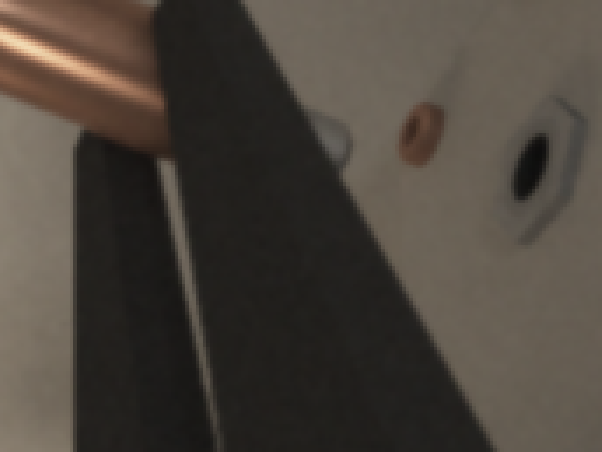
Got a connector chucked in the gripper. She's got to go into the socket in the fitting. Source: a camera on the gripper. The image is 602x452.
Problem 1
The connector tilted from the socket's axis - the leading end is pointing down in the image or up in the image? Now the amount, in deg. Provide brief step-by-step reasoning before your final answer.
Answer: Leading end at [339, 158]
20 mm back along its center line: [107, 62]
If it were straight, that would be at [98, 78]
The difference has a component of 18.6 px up in the image
At about 13.19 px/mm, that's 18.6 / 13.19 = 1.4 mm
Its back end leans asin(1.4 / 20) = 4° that way, so its leading end points down in the image
So: down, 4 deg
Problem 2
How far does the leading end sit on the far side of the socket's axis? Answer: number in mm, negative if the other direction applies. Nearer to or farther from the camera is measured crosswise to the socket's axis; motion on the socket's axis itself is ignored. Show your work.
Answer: Leading end at [339, 158], socket at [531, 167]
Gap along the axis ≈ 16.4 mm
Pushed straight in, it lands at [532, 222]
Its miss has a component of 20.0 px toward the camera
Scale that way ≈ 5.37 px/mm
Offset = 20.0 / 5.37 = 3.7 mm
So: -3.7
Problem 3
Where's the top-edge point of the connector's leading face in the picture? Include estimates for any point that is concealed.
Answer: [349, 136]
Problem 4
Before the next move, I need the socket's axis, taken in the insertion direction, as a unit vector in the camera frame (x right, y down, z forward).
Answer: [0.95, 0.31, 0.11]
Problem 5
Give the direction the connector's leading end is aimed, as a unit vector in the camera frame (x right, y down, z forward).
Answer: [0.92, 0.37, 0.16]
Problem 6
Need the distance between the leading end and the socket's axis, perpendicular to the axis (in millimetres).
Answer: 5.5 mm
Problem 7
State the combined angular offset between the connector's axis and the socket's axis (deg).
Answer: 5 deg
